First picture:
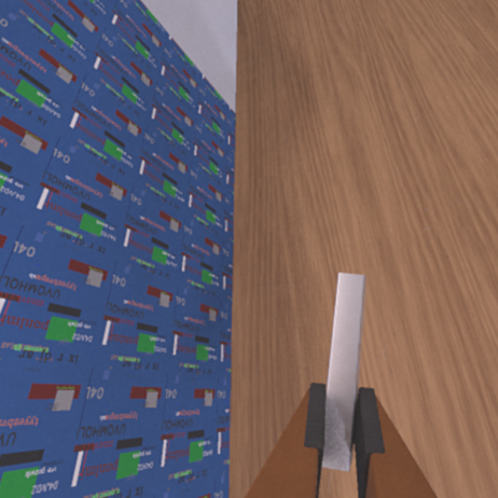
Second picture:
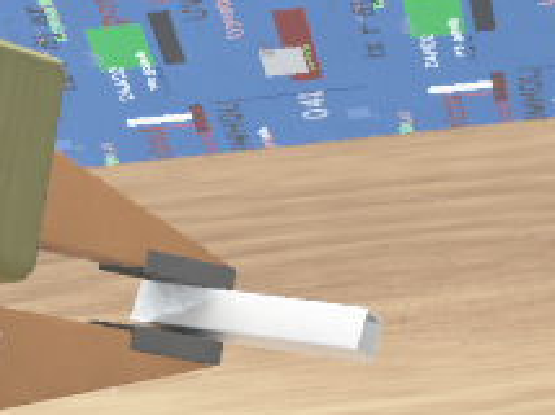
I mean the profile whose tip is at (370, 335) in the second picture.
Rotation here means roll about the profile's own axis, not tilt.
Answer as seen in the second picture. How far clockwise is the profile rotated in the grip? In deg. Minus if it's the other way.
11.8
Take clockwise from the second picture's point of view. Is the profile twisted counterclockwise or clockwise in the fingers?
Clockwise
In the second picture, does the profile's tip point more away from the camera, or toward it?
Toward
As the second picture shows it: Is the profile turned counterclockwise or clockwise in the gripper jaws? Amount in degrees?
Clockwise, 11.8 degrees
